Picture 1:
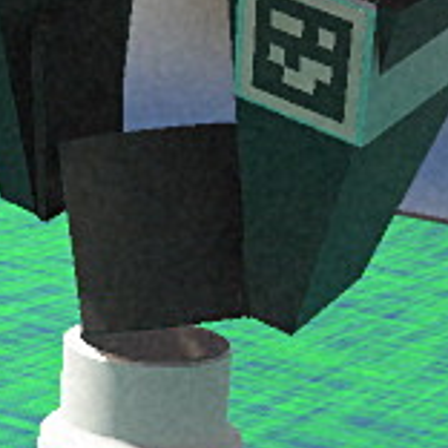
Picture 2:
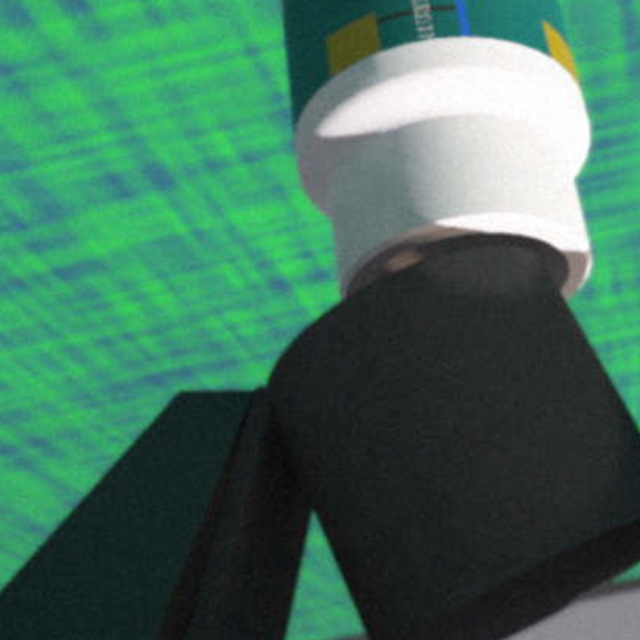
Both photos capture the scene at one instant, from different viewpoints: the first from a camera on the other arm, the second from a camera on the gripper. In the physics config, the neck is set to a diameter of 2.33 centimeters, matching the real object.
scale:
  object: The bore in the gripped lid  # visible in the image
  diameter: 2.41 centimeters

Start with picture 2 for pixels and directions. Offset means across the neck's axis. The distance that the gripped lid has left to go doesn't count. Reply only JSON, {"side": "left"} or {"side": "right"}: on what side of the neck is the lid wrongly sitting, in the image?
{"side": "left"}
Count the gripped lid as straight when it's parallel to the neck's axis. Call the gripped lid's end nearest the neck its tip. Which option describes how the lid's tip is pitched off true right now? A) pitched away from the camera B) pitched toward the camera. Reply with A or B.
B
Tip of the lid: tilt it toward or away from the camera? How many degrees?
Away, 3°
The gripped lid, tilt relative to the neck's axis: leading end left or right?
Left
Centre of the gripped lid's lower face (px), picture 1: (183, 320)
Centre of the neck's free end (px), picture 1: (149, 339)
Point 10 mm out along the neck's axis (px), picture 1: (154, 269)
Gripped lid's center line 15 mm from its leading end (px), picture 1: (169, 211)
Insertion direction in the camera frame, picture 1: [-0.11, 0.95, 0.28]
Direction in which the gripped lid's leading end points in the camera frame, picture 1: [0.12, 0.99, 0.09]
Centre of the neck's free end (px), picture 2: (467, 286)
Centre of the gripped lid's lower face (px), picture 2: (410, 336)
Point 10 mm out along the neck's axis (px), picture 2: (484, 386)
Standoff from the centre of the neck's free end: 4.1 mm
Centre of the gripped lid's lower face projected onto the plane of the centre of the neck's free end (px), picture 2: (404, 296)
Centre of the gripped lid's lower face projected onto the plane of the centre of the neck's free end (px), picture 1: (181, 349)
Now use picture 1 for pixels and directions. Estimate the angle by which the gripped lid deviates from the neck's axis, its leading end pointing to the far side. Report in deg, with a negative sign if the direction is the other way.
-13
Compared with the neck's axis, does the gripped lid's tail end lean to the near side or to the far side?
Far side
